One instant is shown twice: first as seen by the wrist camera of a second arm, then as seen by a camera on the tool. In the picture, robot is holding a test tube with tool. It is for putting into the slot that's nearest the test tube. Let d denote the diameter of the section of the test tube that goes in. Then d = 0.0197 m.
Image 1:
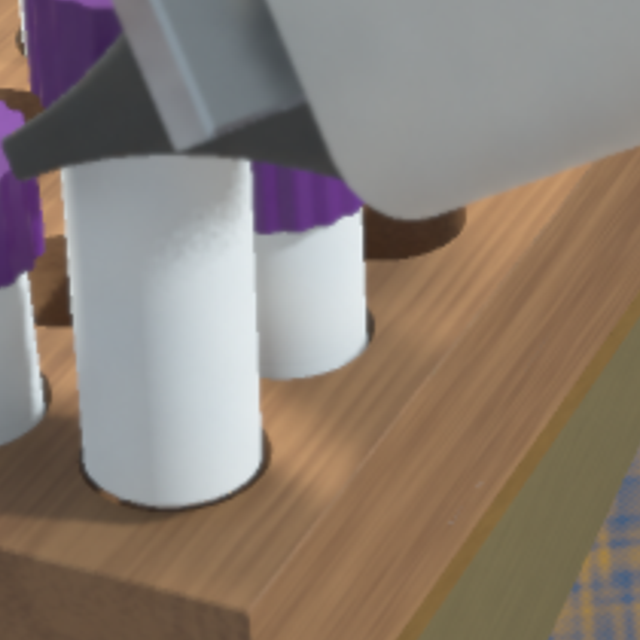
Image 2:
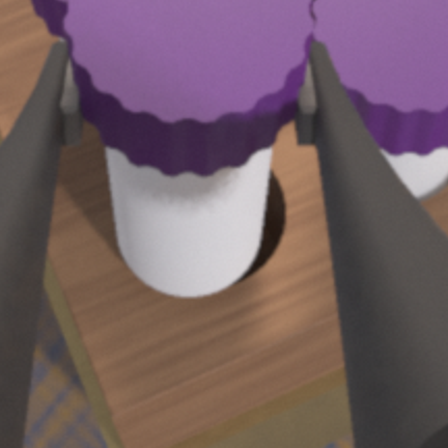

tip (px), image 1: x=173, y=462
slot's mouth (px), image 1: x=175, y=454
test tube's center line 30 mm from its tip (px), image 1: x=159, y=229
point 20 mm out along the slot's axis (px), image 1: x=162, y=307
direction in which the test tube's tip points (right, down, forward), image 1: [-0.06, 0.81, 0.59]
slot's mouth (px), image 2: x=207, y=211
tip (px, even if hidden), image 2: x=188, y=228
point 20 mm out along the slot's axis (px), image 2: x=202, y=156
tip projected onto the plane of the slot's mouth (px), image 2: x=189, y=232
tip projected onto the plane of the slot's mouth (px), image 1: x=174, y=475
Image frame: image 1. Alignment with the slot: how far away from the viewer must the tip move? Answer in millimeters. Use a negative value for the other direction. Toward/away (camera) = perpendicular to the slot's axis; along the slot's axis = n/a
3.9
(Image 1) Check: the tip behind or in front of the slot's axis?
in front
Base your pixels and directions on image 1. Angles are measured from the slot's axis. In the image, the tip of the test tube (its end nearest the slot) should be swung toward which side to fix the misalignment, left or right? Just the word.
right
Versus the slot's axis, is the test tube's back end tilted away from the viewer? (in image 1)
yes
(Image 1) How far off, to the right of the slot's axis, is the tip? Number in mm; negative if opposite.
-0.3
